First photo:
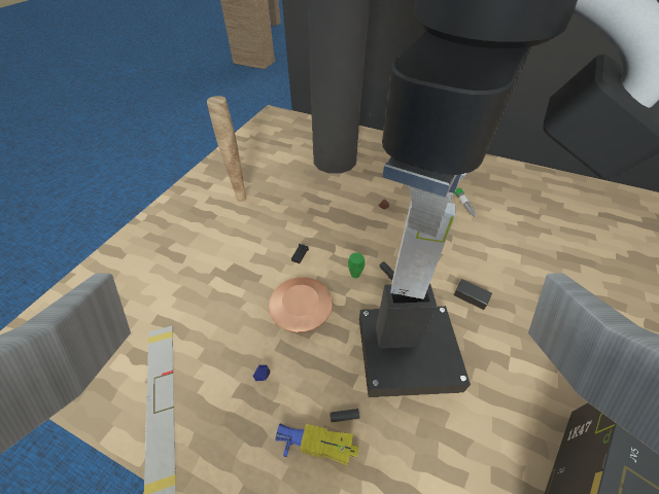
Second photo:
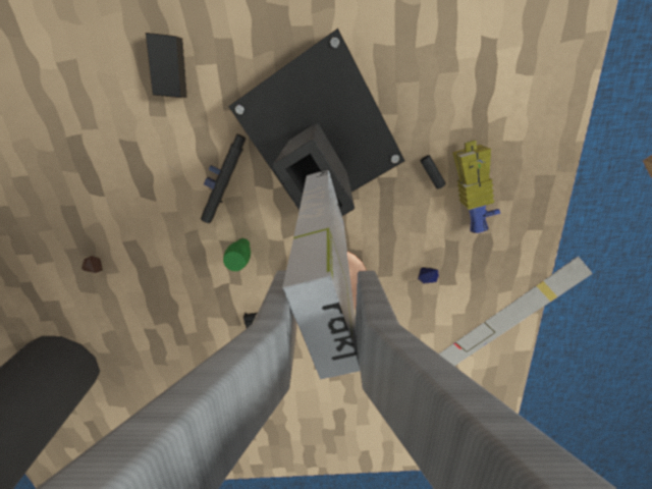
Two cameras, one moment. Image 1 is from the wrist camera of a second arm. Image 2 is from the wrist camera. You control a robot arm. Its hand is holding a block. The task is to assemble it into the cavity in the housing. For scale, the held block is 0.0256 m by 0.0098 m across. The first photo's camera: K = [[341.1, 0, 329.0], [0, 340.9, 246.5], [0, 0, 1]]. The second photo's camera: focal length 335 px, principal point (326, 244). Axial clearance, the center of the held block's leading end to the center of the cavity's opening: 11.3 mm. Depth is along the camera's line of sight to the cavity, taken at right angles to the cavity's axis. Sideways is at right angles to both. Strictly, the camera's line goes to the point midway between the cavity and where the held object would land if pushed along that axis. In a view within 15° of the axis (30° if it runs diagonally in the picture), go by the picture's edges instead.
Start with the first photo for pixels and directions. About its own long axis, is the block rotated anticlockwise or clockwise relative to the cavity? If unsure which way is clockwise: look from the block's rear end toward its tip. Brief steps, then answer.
Across its tip, its midline runs from (391, 288) to (423, 294)
Matched to the cavity, that would run from (391, 291) to (423, 290)
So it's rolled about 15° clockwise
Final answer: Clockwise

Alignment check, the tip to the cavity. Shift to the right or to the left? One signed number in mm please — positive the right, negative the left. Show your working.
Tip at (407, 291), cavity at (410, 295)
Gap along the axis ≈ 11.3 mm
Pushed straight in, it lands at (405, 298)
Its miss has a component of 3.7 px to the left
Scale that way ≈ 1.27 px/mm
Offset = 3.7 / 1.27 = 2.9 mm
Final answer: 2.9

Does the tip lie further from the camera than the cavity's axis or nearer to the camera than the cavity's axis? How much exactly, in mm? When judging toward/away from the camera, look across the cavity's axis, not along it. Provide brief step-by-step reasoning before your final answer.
The first photo: tip at (407, 291), cavity at (410, 295)
The second photo: tip at (325, 199), cavity at (314, 187)
Let g be the gap along the axis, d the offset away from the first photo's camera, and s the offset to the right in the first photo
s ≈ -2.9 mm
In the first photo it looks 2.4 mm out along the axis: 0.58 g + 0.82 d + 0.01 s = 2.4
In the second photo it looks 5.6 mm across the axis (right is positive): -0.97 d - 0.23 s = 5.6
Solving: g = 11.4 mm, d = -5.1 mm
Final answer: 5.1 mm nearer

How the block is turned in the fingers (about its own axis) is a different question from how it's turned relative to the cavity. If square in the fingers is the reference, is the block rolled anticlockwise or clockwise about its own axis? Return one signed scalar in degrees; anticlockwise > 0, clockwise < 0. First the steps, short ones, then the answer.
Across its tip, its midline runs from (391, 288) to (423, 294)
Square in the fingers, that would run from (392, 284) to (423, 297)
So it's rolled about 16° anticlockwise
Final answer: 16

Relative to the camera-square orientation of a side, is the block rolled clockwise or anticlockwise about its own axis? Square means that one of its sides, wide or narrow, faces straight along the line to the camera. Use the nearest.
Anticlockwise
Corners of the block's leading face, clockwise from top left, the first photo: (391, 283), (424, 289), (423, 299), (390, 293)
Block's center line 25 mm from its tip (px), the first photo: (413, 272)
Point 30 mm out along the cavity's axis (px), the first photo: (417, 273)
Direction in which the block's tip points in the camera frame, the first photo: [0.00, 0.66, 0.75]
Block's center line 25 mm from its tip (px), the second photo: (325, 219)
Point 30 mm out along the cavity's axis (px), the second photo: (312, 208)
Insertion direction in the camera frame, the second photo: [0.00, -0.43, 0.90]
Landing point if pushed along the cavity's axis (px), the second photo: (325, 192)
